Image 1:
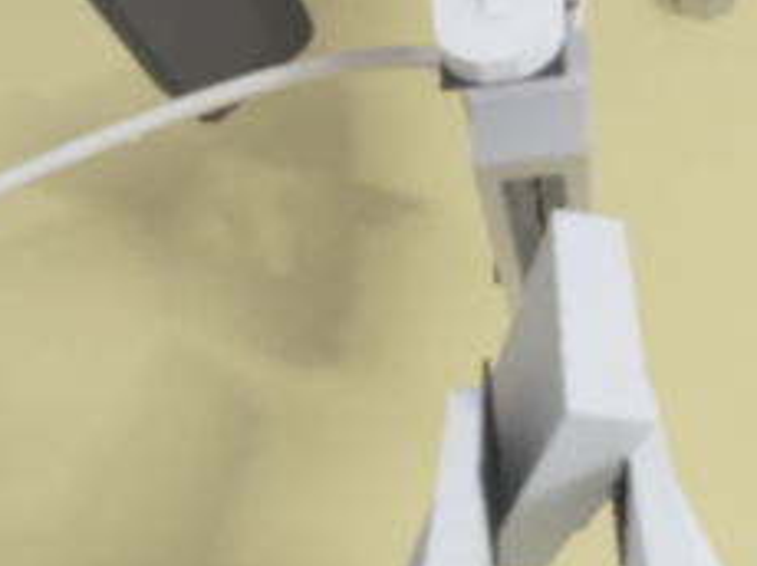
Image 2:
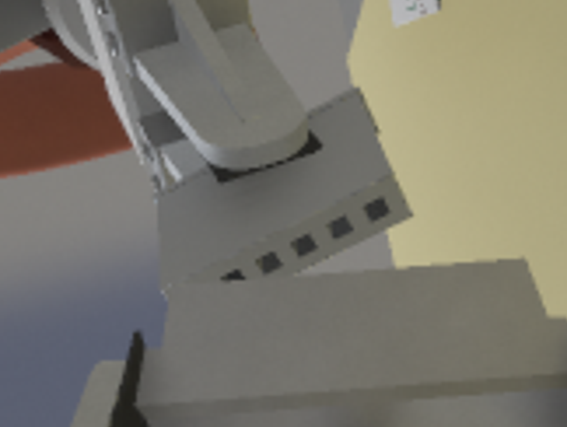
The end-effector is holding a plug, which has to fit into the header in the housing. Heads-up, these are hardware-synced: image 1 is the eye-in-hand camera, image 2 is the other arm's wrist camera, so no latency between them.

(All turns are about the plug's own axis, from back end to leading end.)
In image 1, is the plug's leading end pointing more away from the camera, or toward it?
Away
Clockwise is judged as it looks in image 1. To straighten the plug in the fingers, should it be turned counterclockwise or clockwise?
Counterclockwise
